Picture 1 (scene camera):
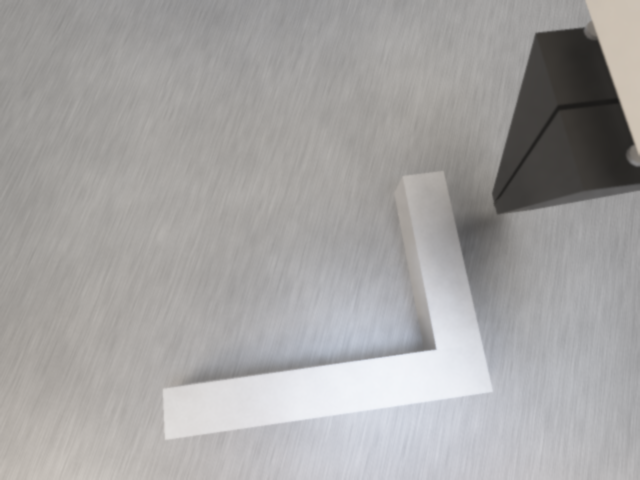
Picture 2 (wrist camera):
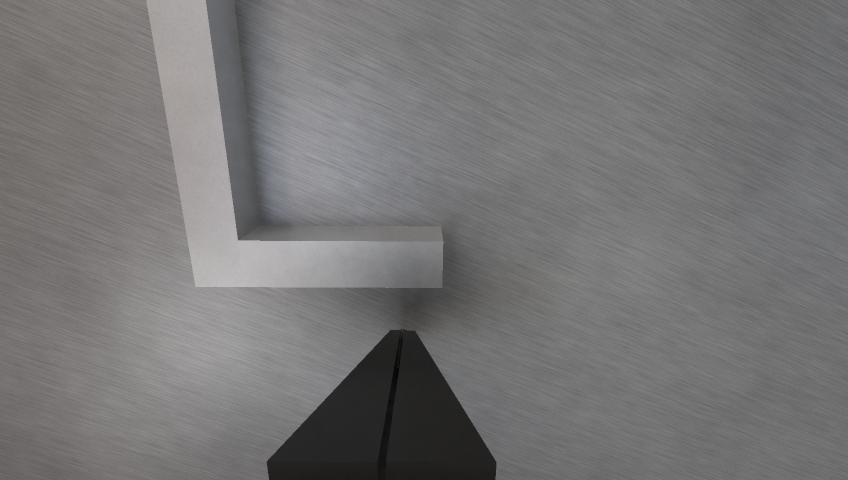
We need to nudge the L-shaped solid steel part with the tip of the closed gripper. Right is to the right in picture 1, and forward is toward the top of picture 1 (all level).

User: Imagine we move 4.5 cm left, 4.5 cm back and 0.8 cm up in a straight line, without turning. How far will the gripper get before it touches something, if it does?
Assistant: About 2.7 cm
